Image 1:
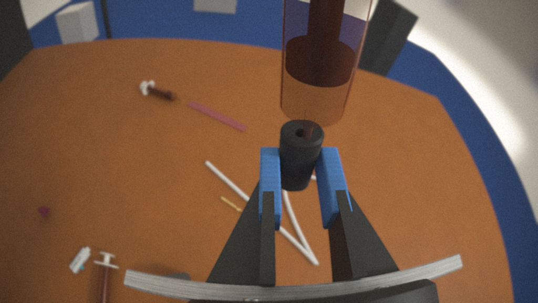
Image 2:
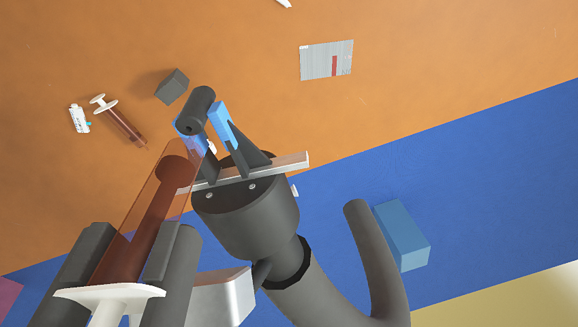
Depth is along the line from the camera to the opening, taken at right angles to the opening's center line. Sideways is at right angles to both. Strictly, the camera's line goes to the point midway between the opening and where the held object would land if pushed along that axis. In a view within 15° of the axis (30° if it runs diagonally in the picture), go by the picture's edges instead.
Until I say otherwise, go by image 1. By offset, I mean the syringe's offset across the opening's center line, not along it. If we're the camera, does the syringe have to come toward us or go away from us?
away from us
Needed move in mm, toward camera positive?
-3.1 mm
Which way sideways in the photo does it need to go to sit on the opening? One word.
left
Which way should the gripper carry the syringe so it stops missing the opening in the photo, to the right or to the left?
It should carry it to the left.
